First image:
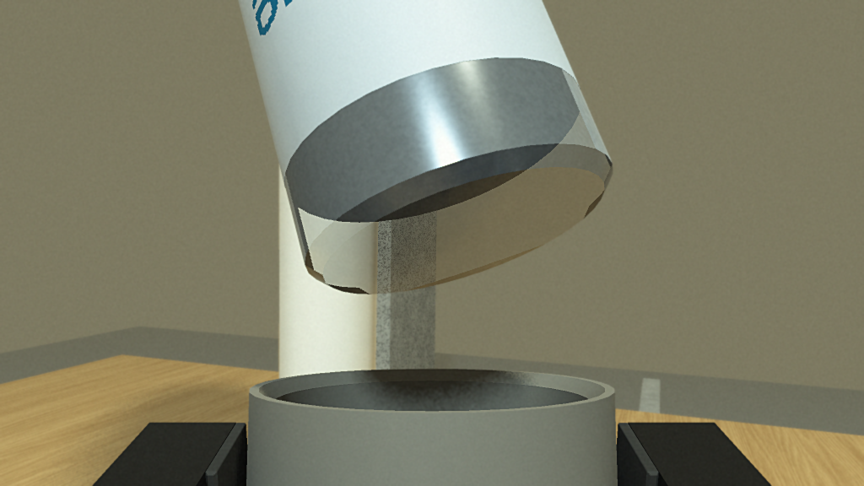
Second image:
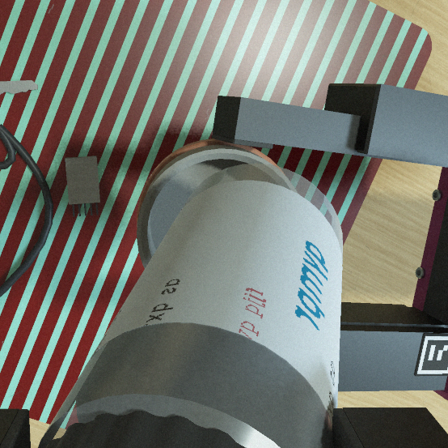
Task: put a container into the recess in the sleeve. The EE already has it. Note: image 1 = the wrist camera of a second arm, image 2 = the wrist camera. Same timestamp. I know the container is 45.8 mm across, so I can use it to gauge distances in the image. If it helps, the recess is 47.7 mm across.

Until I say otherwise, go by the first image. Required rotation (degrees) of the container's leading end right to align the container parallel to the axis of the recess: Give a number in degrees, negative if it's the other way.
-17
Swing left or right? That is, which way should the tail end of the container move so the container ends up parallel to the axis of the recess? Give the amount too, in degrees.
Right, 17°
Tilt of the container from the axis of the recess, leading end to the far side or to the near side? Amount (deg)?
Near side, 12°
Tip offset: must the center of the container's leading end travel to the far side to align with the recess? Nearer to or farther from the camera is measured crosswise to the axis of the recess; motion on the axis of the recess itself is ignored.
Yes
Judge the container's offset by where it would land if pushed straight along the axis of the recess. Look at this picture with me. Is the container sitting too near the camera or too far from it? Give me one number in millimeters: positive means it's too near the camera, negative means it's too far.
+8.3 mm
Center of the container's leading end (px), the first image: (465, 240)
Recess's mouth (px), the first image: (432, 384)
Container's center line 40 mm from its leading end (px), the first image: (390, 19)
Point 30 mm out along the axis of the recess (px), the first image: (432, 192)
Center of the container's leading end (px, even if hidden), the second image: (259, 237)
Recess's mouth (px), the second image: (222, 234)
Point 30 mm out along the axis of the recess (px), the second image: (229, 257)
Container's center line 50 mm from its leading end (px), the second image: (226, 343)
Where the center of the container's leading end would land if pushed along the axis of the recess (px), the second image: (250, 223)
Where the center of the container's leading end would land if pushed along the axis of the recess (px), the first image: (466, 391)
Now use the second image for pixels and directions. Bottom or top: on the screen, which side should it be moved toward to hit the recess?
bottom
